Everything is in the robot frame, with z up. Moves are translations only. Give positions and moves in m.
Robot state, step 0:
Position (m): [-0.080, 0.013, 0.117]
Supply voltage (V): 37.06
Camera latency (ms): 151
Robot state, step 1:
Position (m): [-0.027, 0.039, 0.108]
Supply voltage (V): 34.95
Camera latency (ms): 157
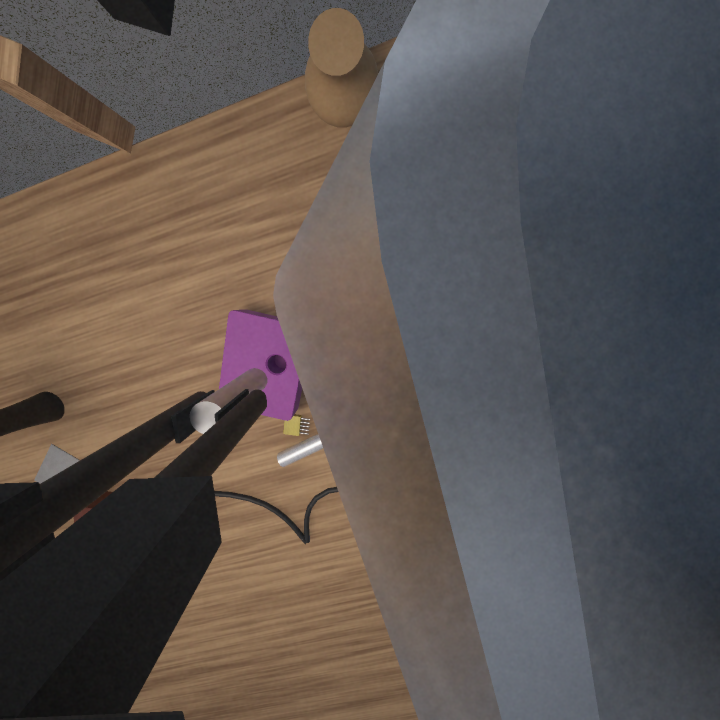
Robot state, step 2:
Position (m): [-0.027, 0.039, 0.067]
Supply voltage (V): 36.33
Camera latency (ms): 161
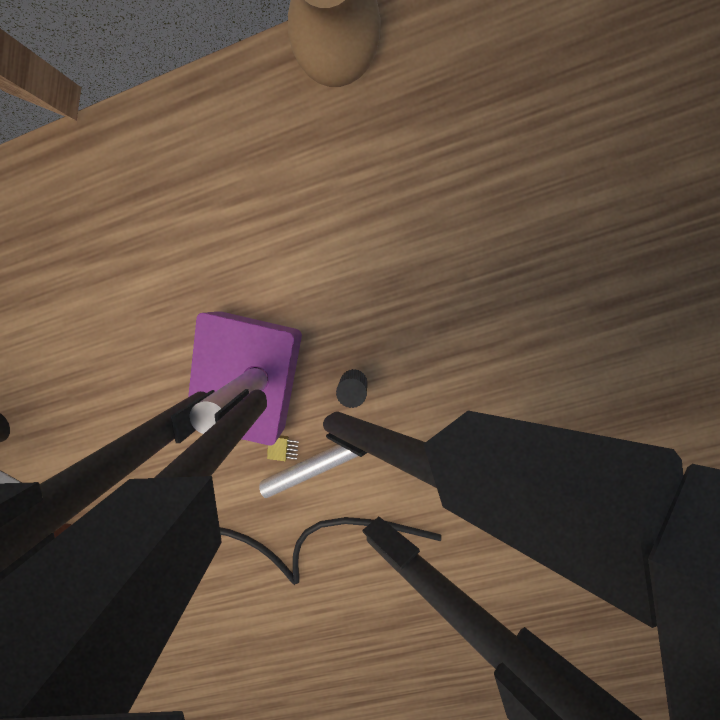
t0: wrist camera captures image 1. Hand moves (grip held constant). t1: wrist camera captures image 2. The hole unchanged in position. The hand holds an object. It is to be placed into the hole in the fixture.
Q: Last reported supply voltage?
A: 36.33 V
